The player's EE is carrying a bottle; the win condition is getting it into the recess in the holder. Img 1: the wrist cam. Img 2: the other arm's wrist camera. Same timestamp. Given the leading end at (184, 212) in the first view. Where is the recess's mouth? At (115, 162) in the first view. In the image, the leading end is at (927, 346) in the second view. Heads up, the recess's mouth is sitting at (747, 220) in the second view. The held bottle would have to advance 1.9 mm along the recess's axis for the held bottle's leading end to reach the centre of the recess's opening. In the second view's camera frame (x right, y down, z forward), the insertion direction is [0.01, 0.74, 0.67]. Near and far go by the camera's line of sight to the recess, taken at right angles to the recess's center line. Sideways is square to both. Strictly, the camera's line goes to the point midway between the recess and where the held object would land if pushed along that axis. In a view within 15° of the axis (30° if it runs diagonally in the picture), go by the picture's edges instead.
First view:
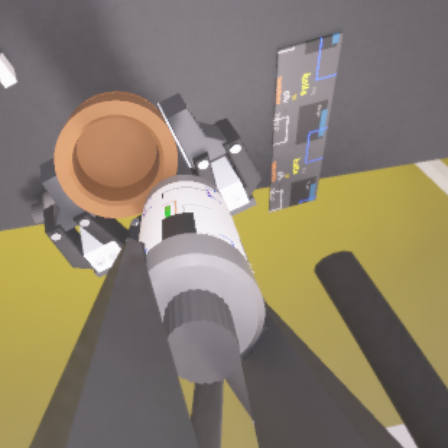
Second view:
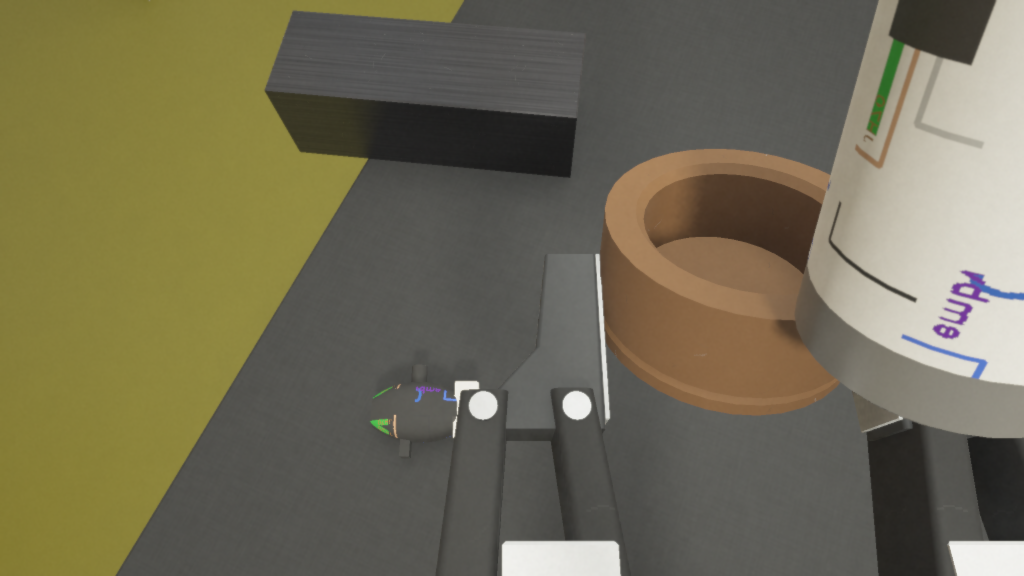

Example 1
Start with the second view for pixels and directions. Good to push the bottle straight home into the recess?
Not yet. Swing the bottle's tail end 5 degrees right and 2 degrees to the near side, pivoting on its leading end. Shift the bottle 29 mm left and 18 mm to the far side. Then guide it straight in.
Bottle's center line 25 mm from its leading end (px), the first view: (187, 240)
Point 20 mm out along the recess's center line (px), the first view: (114, 180)
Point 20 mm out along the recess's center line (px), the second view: (781, 109)
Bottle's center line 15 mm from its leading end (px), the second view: (972, 251)
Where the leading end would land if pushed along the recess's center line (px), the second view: (921, 356)
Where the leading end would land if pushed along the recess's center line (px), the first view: (183, 210)
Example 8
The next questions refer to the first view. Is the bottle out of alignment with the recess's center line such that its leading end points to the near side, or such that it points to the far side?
Far side
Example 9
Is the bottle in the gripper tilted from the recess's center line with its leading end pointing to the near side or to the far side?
Far side
